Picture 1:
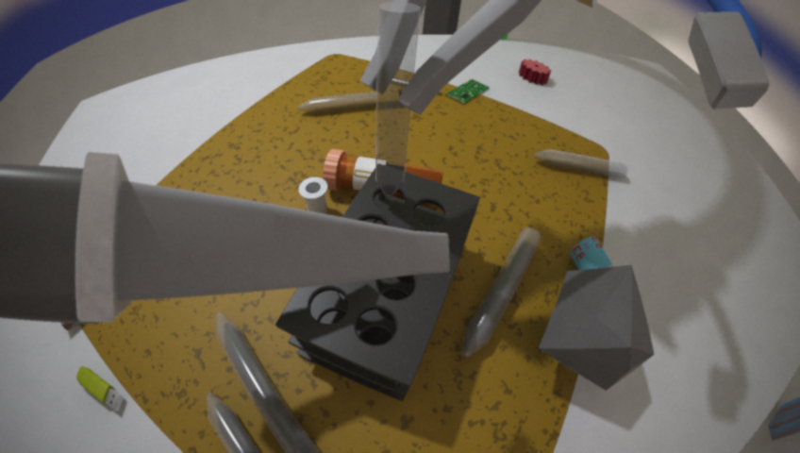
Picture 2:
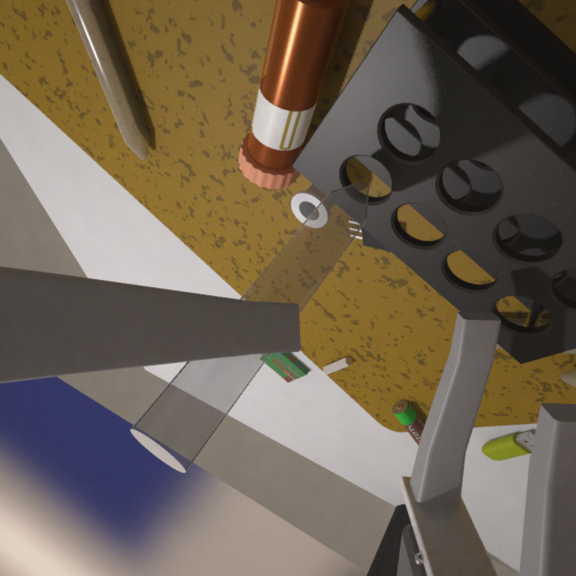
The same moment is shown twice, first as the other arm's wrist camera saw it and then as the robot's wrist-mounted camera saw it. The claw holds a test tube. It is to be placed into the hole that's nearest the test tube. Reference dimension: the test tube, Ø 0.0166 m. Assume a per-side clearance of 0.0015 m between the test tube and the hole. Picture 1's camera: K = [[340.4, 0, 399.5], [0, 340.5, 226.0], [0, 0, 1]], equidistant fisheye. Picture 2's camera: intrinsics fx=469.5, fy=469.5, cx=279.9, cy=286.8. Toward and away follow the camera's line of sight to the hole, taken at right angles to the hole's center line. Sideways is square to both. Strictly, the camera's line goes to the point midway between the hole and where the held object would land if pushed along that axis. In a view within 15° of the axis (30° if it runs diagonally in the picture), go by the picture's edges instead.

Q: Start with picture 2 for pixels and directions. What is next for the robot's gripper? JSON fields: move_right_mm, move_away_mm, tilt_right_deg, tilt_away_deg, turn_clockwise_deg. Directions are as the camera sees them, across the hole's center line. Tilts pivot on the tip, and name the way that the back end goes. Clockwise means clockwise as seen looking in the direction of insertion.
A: {"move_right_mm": -0.7, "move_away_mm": -0.4, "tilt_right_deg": 0, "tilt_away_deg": 0, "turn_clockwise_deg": 0}
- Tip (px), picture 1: [388, 195]
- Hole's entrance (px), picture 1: [389, 197]
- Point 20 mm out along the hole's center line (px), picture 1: [390, 173]
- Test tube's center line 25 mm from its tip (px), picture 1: [390, 165]
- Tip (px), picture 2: [363, 186]
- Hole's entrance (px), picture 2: [365, 181]
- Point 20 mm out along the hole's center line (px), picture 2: [340, 213]
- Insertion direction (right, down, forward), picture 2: [0.53, -0.67, 0.53]
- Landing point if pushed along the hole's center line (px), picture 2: [366, 182]
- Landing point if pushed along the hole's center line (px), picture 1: [388, 197]
